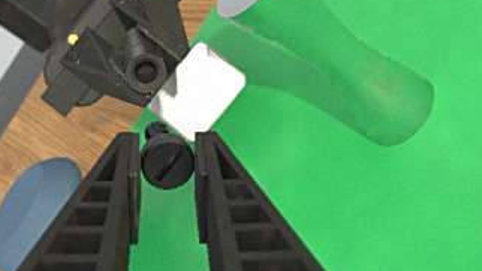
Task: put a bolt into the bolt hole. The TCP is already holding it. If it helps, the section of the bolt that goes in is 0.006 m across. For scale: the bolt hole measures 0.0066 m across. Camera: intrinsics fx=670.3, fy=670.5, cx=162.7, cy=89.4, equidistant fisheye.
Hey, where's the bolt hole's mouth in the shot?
[146, 73]
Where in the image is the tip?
[156, 132]
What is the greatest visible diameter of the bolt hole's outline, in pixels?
24
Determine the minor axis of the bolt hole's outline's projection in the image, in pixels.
23
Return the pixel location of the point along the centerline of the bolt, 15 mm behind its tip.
[164, 154]
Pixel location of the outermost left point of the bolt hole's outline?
[134, 73]
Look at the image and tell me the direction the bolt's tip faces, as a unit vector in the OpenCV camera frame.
[-0.12, -0.24, 0.96]
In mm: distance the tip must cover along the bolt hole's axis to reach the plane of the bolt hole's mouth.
Unclear when looking along the axis: roughly 22 to 42 mm. A look from the side would help.
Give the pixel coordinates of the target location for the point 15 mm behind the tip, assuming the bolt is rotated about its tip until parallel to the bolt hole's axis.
[161, 155]
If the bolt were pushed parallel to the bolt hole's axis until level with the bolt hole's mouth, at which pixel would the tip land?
[148, 96]
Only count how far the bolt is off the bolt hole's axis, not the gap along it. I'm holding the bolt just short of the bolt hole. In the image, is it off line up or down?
down
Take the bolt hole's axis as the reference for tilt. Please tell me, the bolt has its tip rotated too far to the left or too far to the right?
Too far to the left.
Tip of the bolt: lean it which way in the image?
Right
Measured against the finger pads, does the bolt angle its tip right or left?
Left
